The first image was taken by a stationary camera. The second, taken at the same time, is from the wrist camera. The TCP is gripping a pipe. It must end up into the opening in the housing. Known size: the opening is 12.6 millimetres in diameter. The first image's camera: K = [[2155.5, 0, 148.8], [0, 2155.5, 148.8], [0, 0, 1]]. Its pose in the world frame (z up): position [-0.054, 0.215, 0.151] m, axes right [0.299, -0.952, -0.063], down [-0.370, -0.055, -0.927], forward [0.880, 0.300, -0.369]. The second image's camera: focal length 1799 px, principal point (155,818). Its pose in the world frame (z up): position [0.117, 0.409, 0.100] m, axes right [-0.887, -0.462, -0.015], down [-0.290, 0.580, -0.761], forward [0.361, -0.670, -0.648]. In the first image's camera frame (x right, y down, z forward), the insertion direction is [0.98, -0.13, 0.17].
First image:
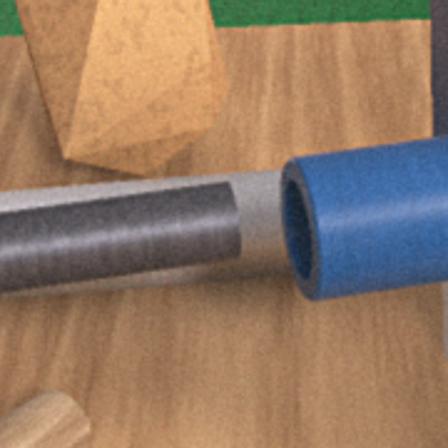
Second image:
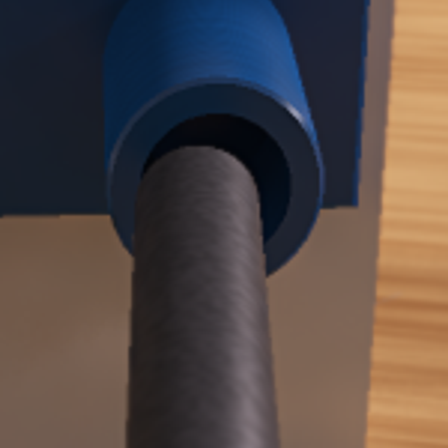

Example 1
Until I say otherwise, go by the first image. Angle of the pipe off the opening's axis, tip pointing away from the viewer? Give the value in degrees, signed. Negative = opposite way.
-2
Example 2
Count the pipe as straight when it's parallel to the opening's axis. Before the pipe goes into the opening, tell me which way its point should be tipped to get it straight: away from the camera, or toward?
Away
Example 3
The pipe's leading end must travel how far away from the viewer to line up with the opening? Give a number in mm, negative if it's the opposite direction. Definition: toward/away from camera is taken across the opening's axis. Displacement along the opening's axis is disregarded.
-1
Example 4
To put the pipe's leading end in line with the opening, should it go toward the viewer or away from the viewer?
Toward
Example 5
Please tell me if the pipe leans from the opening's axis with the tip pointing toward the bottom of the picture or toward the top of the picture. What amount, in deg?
0°
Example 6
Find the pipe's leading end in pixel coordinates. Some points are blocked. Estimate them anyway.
(232,220)
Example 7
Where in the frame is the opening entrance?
(298,229)
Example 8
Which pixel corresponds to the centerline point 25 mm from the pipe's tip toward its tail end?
(31,248)
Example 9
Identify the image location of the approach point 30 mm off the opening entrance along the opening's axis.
(58,264)
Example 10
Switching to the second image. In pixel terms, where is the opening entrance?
(215,190)
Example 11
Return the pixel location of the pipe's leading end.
(196,207)
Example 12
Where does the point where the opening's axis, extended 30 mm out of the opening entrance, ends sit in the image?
(239,354)
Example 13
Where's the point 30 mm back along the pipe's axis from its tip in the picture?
(201,391)
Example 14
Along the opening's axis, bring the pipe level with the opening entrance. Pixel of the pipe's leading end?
(192,170)
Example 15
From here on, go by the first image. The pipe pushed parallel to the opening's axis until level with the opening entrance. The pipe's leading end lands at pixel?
(293,211)
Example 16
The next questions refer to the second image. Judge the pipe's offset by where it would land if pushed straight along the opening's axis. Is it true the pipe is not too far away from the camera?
Yes
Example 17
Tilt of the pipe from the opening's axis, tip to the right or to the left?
Right
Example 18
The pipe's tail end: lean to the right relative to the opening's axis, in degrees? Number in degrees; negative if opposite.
-2
